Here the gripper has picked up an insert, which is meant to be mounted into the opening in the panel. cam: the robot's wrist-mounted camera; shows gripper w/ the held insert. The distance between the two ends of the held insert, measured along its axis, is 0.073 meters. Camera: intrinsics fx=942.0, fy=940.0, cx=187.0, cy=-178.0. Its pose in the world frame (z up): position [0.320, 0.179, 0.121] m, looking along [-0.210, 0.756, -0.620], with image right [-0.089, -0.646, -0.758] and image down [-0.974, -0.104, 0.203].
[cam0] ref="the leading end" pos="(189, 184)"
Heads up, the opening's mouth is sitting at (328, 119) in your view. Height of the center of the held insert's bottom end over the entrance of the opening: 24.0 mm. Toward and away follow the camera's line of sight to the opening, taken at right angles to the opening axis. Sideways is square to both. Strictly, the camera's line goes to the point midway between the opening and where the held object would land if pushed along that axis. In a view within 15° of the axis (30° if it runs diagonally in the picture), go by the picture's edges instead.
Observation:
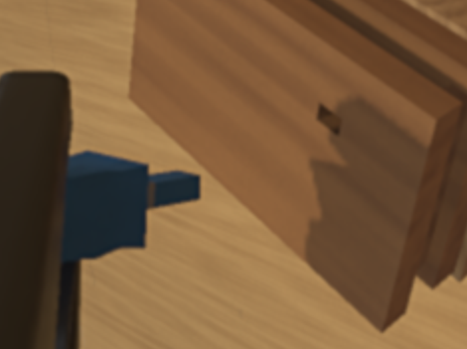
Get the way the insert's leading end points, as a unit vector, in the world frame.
[-0.35, 0.05, -0.93]

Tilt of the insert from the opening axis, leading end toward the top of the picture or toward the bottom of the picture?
down

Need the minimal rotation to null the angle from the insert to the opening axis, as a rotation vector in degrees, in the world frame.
[-3, -21, 0]

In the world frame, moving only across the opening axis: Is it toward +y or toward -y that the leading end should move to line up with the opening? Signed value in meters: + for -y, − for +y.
0.0002

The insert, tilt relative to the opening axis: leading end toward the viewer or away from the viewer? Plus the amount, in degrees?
away, 16°

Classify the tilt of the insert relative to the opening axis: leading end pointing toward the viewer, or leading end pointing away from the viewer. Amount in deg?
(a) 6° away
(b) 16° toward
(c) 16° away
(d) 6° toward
c

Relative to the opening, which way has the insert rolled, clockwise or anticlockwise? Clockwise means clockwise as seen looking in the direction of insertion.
anticlockwise

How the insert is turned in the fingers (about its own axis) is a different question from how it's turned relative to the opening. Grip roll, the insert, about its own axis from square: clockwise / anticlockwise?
anticlockwise

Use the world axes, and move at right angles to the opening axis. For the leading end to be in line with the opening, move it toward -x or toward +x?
-x
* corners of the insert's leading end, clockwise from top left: (178, 169), (201, 174), (200, 199), (177, 194)
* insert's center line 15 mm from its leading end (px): (89, 201)
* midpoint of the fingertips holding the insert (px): (43, 173)
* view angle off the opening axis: 51°
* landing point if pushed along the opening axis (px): (326, 104)
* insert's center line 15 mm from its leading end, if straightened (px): (83, 246)
